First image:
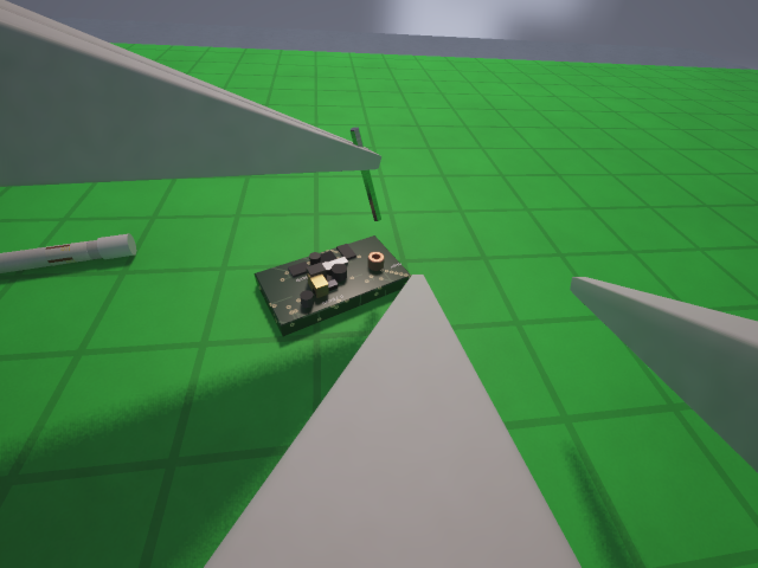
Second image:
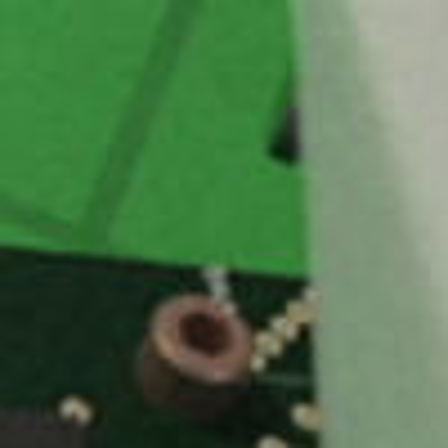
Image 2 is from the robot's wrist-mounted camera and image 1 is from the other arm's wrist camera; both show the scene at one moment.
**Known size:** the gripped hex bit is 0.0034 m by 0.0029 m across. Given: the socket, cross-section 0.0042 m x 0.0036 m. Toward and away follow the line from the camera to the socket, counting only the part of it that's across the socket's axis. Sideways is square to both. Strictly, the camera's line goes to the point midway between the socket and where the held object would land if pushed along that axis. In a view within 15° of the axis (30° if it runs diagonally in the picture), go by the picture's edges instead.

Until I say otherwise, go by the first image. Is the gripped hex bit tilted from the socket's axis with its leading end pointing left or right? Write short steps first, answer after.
Leading end at (377, 219)
30 mm back along its center line: (359, 147)
If it were straight, that would be at (382, 145)
The difference has a component of 23.6 px left
At about 2.98 px/mm, that's 23.6 / 2.98 = 7.9 mm
Its top leans asin(7.9 / 30) = 15° that way, so its leading end points right
Answer: Right
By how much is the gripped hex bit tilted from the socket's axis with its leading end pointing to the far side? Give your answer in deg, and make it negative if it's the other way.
1
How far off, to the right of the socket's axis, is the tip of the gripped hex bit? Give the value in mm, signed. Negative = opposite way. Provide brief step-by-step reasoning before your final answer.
Leading end at (377, 219), socket at (376, 256)
Gap along the axis ≈ 19.0 mm
Pushed straight in, it lands at (375, 256)
Its miss has a component of 0.9 px left
Scale that way ≈ 2.33 px/mm
Offset = 0.9 / 2.33 = 0.4 mm
Answer: -0.4
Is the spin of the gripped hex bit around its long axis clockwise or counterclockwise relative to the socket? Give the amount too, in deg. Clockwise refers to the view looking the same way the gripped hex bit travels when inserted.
Hard to tell from this view: somewhere between 12° clockwise and 17° counterclockwise. A closer look or another angle would help.
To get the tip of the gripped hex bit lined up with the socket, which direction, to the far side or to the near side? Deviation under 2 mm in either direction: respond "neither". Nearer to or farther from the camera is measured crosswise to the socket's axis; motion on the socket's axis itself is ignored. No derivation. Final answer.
neither
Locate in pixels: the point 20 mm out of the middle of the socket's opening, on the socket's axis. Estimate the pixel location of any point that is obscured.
(379, 217)
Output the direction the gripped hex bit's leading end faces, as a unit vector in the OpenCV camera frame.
[0.20, 0.70, 0.68]
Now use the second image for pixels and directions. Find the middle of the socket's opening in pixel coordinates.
(205, 333)
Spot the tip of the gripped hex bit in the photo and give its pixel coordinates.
(286, 145)
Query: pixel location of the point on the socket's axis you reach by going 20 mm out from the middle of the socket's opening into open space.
(298, 134)
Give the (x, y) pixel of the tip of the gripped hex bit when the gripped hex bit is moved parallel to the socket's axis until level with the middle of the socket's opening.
(199, 334)
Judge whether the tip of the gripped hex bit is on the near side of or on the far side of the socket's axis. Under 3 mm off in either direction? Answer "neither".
neither
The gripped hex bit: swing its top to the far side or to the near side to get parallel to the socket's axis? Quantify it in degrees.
Hard to tell from this view: probably between 5° to the near side and 26° to the far side. A closer look or another angle would help.
